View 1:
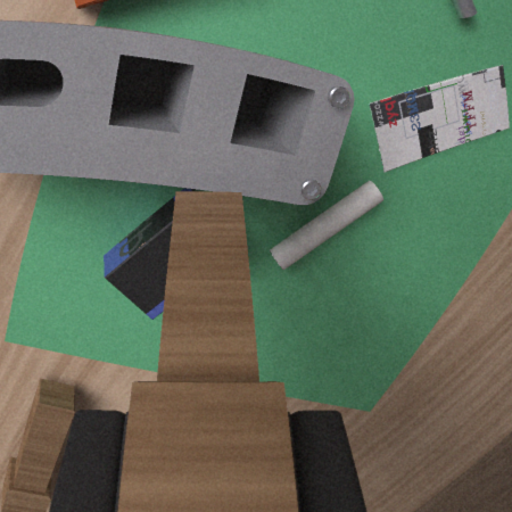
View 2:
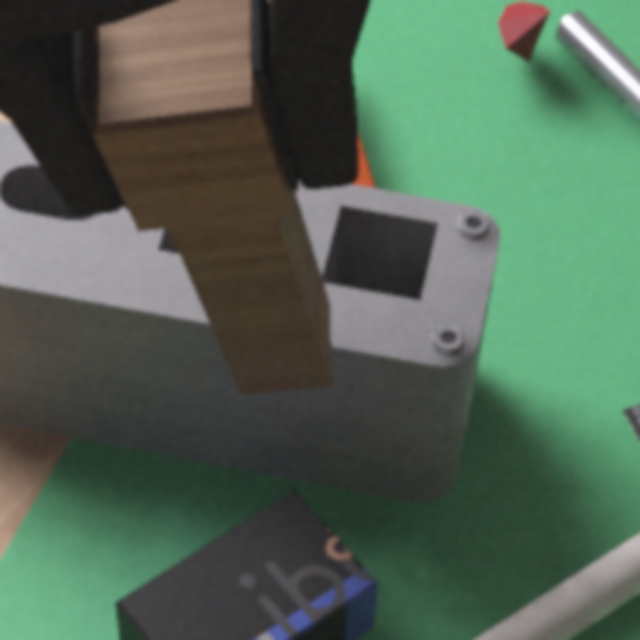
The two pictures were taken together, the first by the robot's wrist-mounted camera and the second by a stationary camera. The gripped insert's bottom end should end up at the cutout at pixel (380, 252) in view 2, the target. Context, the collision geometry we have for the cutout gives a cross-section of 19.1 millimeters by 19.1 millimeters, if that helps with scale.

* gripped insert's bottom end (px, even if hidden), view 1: (208, 217)
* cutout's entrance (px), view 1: (273, 116)
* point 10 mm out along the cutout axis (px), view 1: (285, 124)
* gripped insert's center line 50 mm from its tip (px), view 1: (208, 362)
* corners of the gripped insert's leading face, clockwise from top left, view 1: (178, 192), (239, 192), (236, 241), (180, 241)
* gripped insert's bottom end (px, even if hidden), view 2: (286, 350)
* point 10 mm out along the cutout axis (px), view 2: (383, 217)
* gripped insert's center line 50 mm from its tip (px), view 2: (232, 204)
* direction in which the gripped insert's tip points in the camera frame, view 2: [0.17, 0.31, 0.94]
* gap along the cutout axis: 4.5 mm
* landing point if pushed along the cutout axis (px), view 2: (285, 365)
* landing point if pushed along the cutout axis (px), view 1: (205, 211)

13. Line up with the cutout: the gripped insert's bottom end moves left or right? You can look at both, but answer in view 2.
right

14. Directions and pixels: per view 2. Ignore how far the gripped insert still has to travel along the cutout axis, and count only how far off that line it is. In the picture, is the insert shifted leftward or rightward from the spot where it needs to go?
It's shifted leftward.

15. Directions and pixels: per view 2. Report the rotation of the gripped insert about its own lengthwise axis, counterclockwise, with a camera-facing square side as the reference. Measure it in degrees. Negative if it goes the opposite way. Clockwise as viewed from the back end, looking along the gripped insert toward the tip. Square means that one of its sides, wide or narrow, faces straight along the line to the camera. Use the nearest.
-17

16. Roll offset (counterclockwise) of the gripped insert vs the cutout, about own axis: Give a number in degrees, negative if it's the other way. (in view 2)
13

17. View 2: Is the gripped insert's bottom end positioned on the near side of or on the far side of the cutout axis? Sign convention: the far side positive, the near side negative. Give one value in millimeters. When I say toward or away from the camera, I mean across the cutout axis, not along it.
-27.6

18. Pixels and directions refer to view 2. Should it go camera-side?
No.

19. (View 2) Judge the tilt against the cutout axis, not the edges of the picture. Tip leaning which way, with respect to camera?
Away from the camera.

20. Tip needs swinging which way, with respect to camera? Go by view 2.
Toward the camera.

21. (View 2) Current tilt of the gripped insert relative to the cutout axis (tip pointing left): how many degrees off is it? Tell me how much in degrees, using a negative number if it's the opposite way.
-10

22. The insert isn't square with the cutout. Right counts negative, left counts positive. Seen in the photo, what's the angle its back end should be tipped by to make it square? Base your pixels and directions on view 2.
-10°

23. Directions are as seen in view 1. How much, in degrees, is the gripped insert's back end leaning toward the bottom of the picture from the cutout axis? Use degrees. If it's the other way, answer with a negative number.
9

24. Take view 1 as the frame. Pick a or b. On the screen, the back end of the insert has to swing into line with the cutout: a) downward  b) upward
b

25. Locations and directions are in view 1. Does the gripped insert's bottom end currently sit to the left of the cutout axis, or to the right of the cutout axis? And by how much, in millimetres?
left, 18.0 mm

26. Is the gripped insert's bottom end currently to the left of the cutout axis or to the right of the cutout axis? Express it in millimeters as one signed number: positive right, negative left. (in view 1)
-18.0

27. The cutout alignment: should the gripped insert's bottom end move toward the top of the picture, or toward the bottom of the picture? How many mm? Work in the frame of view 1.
up, 26.4 mm
